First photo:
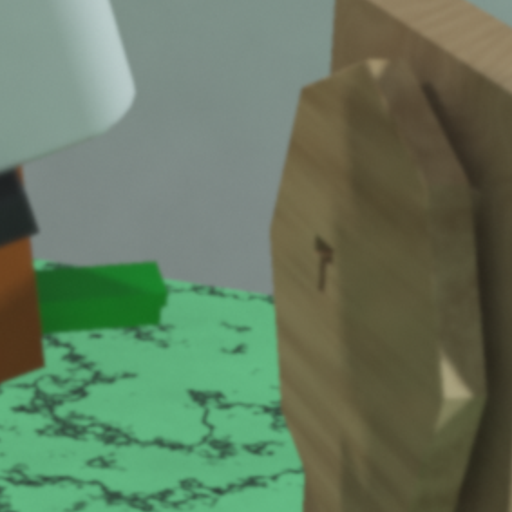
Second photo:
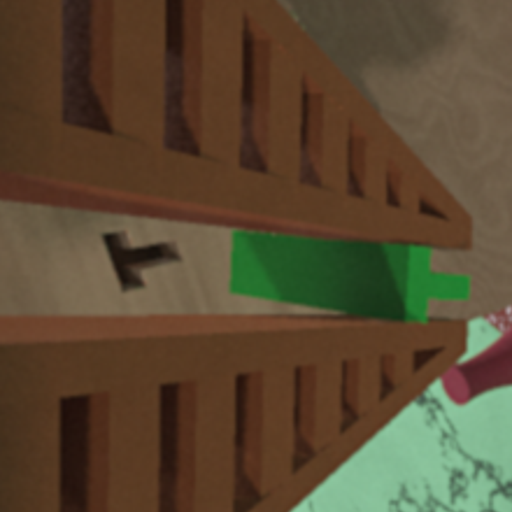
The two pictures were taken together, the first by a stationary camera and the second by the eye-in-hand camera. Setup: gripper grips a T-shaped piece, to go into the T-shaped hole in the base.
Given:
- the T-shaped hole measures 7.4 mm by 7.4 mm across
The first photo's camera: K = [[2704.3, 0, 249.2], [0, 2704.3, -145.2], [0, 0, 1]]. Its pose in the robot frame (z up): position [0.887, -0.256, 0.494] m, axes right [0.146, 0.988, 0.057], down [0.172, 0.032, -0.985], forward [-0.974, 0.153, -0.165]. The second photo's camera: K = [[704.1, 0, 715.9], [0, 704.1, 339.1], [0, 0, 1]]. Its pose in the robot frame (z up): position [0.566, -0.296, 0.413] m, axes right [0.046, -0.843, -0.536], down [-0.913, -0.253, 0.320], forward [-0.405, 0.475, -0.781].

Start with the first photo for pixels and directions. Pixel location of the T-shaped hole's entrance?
(322, 267)
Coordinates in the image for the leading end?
(160, 298)
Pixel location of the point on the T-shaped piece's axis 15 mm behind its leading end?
(51, 306)
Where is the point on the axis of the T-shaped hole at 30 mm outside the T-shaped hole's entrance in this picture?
(112, 277)
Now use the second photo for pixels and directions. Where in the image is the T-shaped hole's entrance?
(146, 256)
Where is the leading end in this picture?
(264, 263)
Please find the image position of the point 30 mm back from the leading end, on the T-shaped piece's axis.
(435, 286)
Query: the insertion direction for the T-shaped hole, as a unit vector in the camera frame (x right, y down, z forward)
[-0.84, -0.10, 0.53]
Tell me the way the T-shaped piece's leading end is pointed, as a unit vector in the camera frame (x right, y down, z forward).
[-0.86, -0.12, 0.49]
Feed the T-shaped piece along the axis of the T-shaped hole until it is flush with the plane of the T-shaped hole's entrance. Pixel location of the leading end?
(179, 256)
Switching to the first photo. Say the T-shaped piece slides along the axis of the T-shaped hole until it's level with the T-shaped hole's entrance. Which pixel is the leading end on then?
(318, 290)
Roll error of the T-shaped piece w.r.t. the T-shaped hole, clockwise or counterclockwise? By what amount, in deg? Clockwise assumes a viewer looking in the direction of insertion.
clockwise, 18 degrees
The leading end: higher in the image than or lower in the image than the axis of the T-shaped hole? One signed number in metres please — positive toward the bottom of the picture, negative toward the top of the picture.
0.003
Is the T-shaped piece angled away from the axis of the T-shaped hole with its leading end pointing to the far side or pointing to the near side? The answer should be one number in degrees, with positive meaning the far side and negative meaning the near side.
-3
